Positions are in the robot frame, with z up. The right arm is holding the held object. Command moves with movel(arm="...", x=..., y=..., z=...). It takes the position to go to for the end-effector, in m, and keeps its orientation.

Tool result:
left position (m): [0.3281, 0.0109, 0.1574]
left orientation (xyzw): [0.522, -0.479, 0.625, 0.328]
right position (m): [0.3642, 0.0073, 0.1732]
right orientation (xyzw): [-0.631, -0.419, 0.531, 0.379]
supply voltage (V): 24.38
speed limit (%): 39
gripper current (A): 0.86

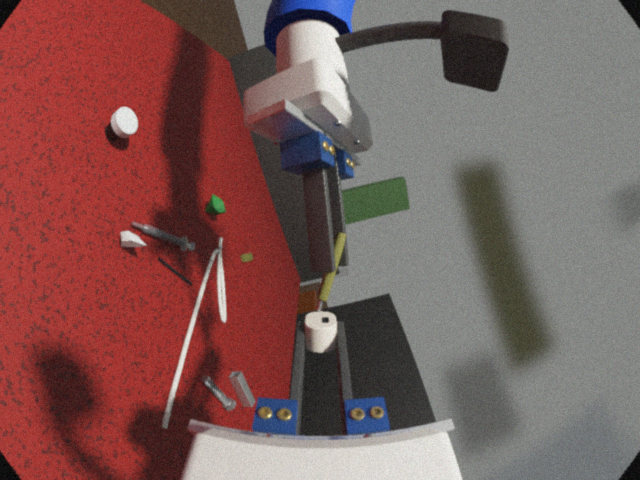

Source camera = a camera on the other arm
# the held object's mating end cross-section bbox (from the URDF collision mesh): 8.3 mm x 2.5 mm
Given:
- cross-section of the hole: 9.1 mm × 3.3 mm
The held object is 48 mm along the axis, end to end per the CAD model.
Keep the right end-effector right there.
movel(arm="right", x=0.3642, y=0.0073, z=0.1732)
